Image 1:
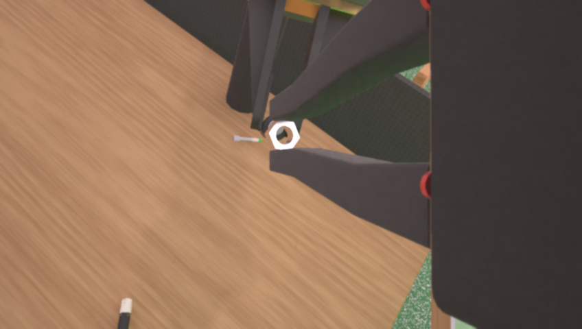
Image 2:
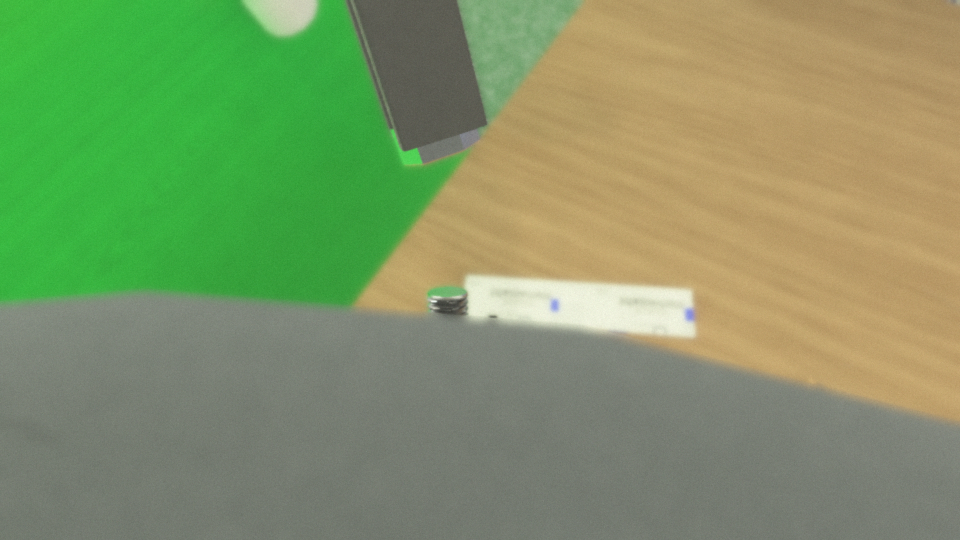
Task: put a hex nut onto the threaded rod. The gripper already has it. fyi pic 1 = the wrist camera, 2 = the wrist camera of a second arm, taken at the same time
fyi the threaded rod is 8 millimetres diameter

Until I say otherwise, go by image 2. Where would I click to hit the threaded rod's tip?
(447, 291)

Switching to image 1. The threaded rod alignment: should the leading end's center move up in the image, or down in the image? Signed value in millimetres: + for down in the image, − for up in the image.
-4

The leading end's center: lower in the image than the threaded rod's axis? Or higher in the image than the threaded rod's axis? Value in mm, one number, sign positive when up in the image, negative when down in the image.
-4

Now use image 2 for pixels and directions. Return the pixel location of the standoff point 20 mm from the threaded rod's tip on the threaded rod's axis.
(445, 180)

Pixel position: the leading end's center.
(442, 153)

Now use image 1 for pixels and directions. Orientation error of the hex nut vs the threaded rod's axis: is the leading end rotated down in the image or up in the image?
Down

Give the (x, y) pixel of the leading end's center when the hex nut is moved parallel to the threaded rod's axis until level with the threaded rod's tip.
(276, 135)

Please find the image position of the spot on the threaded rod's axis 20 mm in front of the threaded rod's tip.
(278, 126)

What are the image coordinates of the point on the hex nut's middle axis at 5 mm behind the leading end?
(283, 135)

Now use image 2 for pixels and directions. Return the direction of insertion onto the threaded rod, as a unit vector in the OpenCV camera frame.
[0.00, 0.97, 0.24]

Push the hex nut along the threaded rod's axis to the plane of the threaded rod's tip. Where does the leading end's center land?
(444, 285)

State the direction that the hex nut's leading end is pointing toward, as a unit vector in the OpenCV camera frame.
[0.30, 0.88, 0.37]

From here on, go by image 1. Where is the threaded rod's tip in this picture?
(276, 127)

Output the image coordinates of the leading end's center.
(278, 136)

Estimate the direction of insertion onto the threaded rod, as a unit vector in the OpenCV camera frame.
[-0.10, -0.08, 0.99]

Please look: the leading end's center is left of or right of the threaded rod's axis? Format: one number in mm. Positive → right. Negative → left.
0

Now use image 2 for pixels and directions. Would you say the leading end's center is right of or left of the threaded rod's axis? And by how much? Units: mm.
0 mm

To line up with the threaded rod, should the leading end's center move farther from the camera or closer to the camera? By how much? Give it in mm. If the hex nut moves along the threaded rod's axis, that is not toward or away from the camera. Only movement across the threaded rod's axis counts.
Closer, 4 mm
